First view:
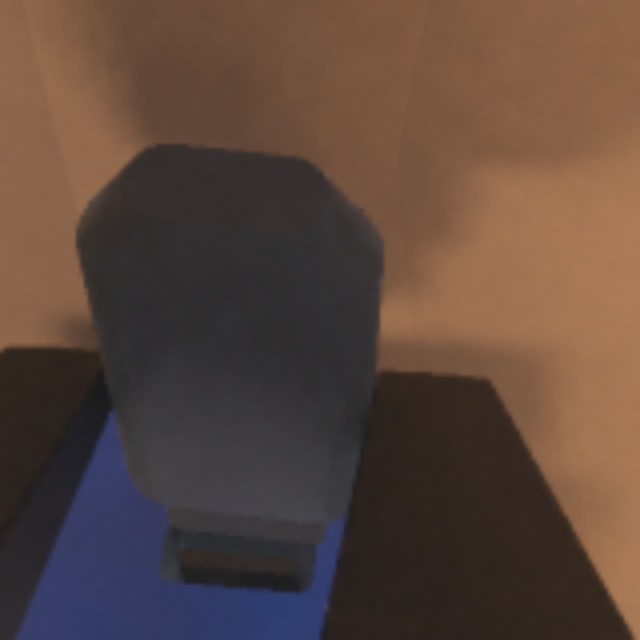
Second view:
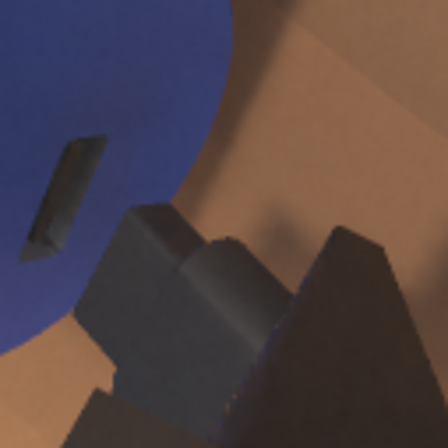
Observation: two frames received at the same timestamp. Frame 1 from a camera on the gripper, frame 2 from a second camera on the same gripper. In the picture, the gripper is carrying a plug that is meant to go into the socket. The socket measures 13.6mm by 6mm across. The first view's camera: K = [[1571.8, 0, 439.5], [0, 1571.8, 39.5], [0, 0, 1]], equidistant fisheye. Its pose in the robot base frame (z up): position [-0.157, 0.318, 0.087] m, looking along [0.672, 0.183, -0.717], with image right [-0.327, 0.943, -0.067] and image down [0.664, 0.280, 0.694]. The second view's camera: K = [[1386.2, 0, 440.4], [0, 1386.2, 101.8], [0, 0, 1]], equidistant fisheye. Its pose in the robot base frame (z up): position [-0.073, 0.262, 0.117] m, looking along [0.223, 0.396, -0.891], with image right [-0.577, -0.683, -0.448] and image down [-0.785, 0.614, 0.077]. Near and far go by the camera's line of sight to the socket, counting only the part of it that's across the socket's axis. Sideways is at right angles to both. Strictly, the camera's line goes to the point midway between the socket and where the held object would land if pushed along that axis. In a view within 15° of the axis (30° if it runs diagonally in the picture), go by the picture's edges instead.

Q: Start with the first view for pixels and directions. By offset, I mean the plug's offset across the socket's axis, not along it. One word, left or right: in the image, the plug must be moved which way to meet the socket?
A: left
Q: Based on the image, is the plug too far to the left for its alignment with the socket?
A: No
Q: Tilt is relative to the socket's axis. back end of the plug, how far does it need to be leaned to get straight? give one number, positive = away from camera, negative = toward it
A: +6°
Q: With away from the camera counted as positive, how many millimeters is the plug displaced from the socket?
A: 0.6 mm
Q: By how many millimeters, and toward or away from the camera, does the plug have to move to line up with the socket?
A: 0.6 mm toward the camera.
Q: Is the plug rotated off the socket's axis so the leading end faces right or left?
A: left
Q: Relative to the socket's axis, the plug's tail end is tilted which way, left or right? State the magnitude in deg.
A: right, 3°
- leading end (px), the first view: (250, 507)
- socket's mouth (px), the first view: (238, 557)
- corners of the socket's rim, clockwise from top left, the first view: (167, 521), (318, 533), (311, 594), (156, 580)
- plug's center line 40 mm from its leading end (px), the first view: (229, 249)
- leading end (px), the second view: (119, 259)
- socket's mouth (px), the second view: (63, 199)
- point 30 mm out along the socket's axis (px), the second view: (309, 407)
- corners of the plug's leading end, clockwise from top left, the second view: (127, 204), (172, 199), (111, 308), (67, 317)
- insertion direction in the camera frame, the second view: [-0.77, -0.54, 0.34]
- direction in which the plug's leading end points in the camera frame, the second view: [-0.69, -0.61, 0.39]
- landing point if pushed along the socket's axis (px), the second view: (66, 212)
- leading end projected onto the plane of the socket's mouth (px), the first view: (258, 546)
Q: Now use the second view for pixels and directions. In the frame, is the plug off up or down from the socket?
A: down
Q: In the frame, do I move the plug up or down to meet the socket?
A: up
